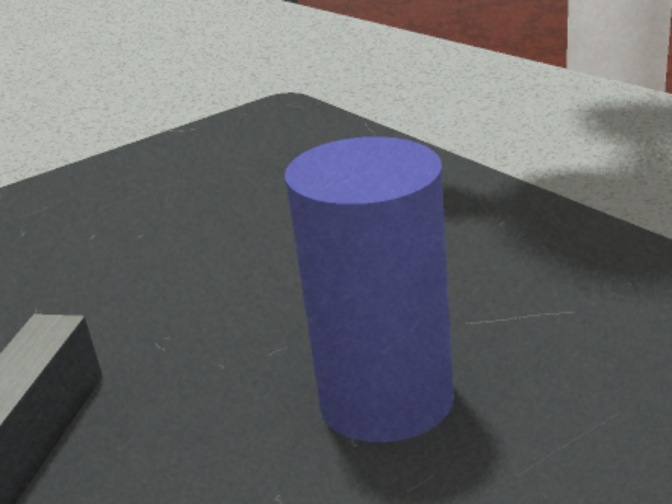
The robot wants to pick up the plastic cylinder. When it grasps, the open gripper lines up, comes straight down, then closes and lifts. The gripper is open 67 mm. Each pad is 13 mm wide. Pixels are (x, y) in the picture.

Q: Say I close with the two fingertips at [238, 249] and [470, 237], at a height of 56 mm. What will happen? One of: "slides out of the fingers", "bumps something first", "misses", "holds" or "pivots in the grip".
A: holds
